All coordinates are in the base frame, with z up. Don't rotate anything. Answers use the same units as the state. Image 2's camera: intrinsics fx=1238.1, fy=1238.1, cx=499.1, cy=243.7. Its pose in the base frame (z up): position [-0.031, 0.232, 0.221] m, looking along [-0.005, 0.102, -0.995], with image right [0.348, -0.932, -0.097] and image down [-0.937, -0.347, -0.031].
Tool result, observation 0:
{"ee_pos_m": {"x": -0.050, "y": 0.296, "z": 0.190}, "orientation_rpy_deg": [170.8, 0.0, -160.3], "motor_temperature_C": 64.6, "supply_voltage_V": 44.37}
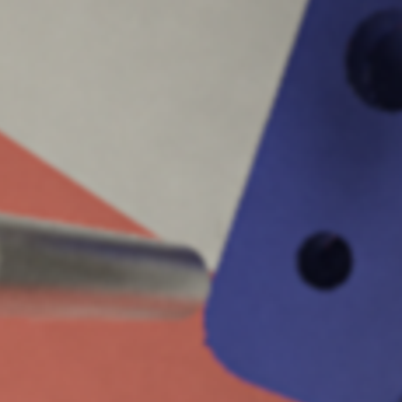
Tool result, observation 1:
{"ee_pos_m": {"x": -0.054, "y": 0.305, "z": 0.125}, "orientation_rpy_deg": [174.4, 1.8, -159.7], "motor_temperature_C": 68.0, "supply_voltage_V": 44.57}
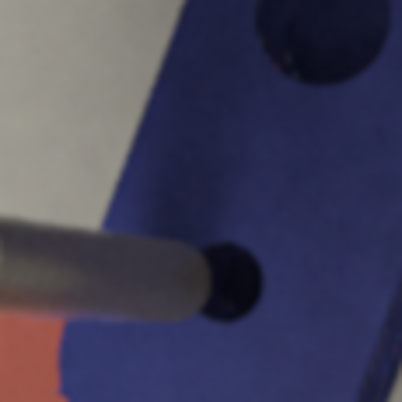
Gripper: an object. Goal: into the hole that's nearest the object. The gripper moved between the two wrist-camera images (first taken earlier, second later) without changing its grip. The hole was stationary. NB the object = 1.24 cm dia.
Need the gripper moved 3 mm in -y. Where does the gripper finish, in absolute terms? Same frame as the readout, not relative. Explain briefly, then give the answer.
Now at {"x": -0.054, "y": 0.305, "z": 0.125}
Move by {"x": 0.000, "y": -0.003, "z": 0.000}
x: -0.054 + 0.000 = -0.054
y: 0.305 - 0.003 = 0.302
z: 0.125 + 0.000 = 0.125
Answer: {"x": -0.054, "y": 0.302, "z": 0.125}
